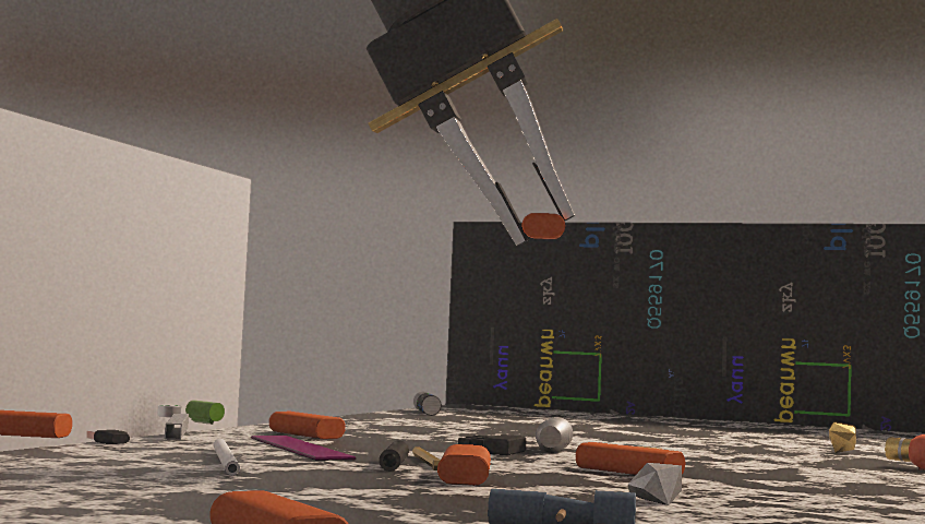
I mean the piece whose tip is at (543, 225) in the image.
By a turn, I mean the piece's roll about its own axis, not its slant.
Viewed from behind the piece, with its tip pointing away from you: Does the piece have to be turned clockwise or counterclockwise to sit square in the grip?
Clockwise
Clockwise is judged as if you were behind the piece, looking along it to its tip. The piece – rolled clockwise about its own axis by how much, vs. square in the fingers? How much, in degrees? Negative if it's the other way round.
-30
